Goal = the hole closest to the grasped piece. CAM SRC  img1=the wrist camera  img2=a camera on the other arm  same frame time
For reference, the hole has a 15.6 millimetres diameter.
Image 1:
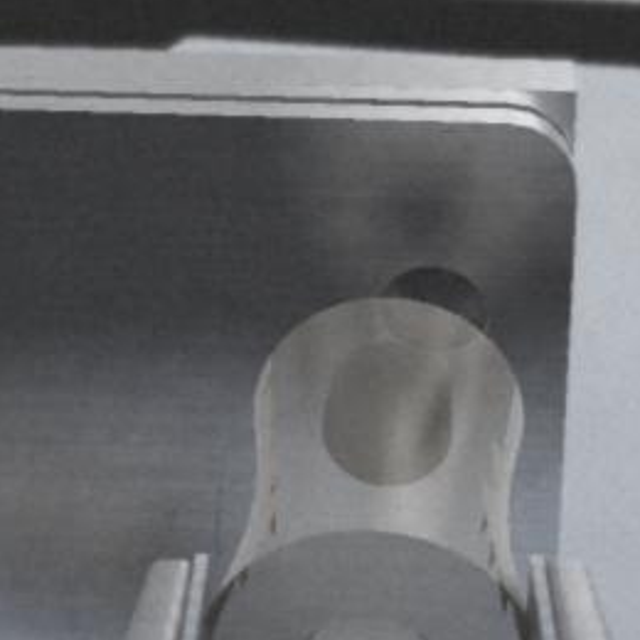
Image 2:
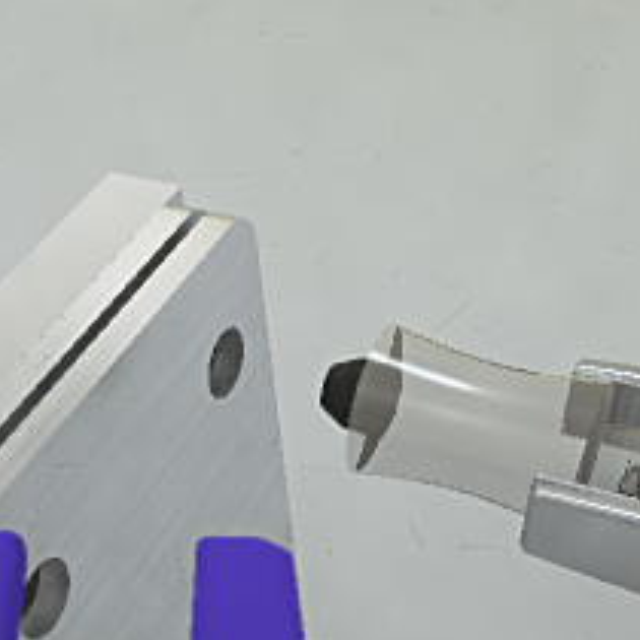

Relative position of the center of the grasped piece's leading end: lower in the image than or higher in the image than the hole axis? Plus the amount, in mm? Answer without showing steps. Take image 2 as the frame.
0.5 mm higher
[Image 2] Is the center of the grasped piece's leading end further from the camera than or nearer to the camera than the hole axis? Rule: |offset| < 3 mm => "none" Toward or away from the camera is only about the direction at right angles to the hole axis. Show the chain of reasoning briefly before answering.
Image 2: leading end at [329, 386], hole at [226, 363]
Image 1: leading end at [391, 374], hole at [431, 320]
Let g be the gap along the axis, d the offset away from image 2's camera, and s the offset downward in image 2
s ≈ -0.5 mm
In image 2 it looks 21.0 mm out along the axis: 0.9 g + 0.43 d = 21.0
In image 1 it looks -3.9 mm across the axis (right is positive): 0.79 d - 0.61 s = -3.9
Solving: g = 25.9 mm, d = -5.3 mm
Final answer: Nearer
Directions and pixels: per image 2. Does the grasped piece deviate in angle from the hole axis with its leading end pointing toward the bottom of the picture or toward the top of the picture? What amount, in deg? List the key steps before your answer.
Leading end at [329, 386]
50 mm back along its center line: [572, 454]
If it were straight, that would be at [572, 445]
The difference has a component of 7.9 px toward the bottom of the picture
At about 5.38 px/mm, that's 7.9 / 5.38 = 1.5 mm
Its rear end leans asin(1.5 / 50) = 2° that way, so its leading end points toward the top of the picture
Final answer: 2° up
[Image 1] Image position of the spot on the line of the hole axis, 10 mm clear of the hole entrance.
[427, 351]
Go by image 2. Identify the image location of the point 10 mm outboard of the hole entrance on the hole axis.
[268, 374]
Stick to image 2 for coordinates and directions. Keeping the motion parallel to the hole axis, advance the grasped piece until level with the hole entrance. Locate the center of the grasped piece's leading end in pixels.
[215, 358]
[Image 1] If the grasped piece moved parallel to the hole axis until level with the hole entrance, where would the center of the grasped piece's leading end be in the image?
[405, 291]
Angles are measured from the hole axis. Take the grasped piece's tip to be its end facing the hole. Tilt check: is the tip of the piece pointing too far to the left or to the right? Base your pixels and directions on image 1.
left
